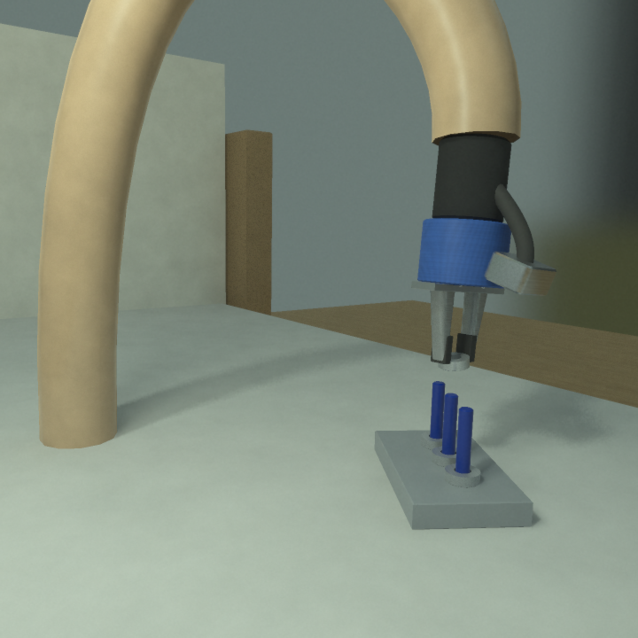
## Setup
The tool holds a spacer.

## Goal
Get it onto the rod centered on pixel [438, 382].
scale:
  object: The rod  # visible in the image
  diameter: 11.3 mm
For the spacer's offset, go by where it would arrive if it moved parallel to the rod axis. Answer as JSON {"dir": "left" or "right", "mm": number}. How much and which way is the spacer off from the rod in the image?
{"dir": "right", "mm": 12}
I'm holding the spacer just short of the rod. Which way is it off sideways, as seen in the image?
Right.
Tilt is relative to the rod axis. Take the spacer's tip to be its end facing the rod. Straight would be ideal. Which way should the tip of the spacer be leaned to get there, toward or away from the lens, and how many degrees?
Toward the lens, 6°
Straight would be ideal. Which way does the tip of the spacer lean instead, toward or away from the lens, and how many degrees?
Away from the lens, 6°
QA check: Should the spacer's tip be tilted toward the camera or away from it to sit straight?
The tip should be tilted 6° toward the camera.
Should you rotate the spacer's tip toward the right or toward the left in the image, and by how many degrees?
Toward the left, 3°
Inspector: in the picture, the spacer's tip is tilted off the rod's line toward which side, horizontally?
Right
